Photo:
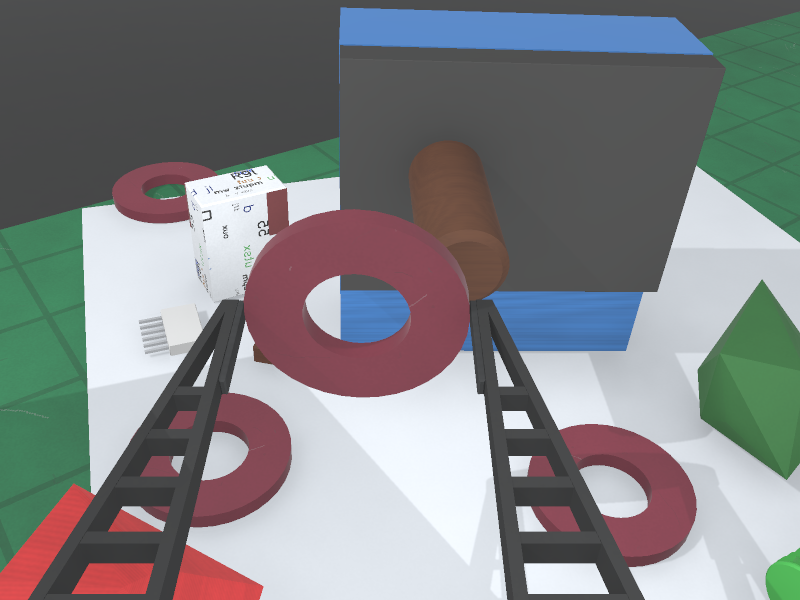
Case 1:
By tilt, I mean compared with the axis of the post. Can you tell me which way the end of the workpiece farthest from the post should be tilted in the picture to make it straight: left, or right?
Right
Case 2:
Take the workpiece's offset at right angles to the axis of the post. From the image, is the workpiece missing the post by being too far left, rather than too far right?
Yes
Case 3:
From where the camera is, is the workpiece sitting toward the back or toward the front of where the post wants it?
front
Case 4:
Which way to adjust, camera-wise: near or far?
Far.
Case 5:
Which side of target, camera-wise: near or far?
Near.
